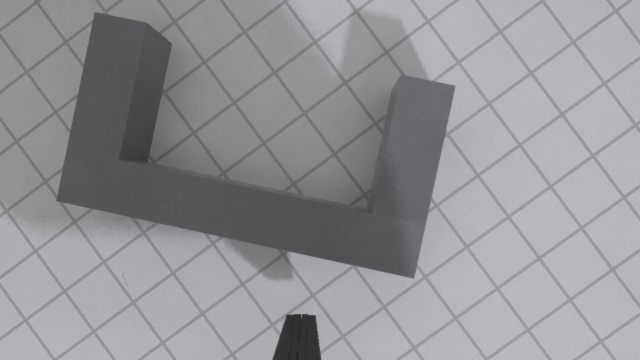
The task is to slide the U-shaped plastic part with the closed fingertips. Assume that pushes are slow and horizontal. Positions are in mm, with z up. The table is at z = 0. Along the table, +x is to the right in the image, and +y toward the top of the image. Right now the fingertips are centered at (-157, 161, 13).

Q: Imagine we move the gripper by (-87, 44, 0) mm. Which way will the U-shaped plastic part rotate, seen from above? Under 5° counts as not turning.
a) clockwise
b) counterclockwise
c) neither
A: c

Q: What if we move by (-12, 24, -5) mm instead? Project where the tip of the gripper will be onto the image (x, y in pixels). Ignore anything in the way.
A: (266, 248)

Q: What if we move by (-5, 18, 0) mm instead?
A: (285, 269)

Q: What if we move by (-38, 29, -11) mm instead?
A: (196, 231)

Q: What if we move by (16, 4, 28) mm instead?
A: (353, 344)

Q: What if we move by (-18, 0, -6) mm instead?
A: (251, 316)
